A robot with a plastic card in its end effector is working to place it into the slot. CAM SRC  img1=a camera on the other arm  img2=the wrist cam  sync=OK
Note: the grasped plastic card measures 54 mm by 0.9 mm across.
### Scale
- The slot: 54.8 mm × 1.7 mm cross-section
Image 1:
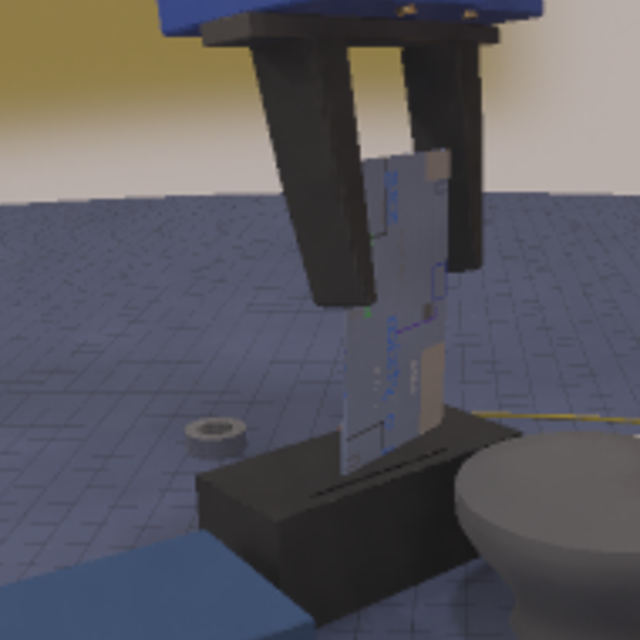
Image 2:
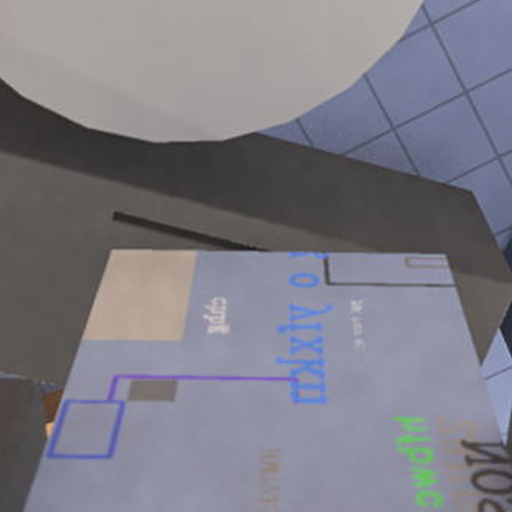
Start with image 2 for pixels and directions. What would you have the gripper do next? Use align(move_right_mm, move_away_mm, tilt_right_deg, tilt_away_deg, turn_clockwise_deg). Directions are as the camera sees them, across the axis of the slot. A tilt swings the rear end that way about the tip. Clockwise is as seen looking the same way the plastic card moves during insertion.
align(-1.9, 5.3, 2, 1, 16)
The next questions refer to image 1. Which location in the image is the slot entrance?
[383, 471]
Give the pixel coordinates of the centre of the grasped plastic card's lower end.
[395, 447]
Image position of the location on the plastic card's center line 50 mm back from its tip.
[398, 281]
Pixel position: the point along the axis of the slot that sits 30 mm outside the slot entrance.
[382, 377]
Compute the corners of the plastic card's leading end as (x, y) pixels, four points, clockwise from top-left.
[345, 473], [437, 423], [439, 424], [347, 474]
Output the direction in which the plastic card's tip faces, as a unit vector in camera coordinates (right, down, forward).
[0.01, 0.93, 0.37]
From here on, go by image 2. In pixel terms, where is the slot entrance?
[267, 255]
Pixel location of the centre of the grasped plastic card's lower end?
[278, 253]
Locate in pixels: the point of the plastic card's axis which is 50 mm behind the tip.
[275, 454]
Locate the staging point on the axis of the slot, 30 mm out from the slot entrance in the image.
[270, 354]
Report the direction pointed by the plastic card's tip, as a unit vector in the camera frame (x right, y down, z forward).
[0.02, -0.36, 0.93]
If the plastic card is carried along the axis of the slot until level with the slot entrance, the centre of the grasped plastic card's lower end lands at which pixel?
[276, 227]
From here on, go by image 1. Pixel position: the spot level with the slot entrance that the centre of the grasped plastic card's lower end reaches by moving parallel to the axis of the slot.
[395, 476]
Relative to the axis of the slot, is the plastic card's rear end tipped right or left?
right
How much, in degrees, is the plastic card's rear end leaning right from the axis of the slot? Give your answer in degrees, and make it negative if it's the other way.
1.6
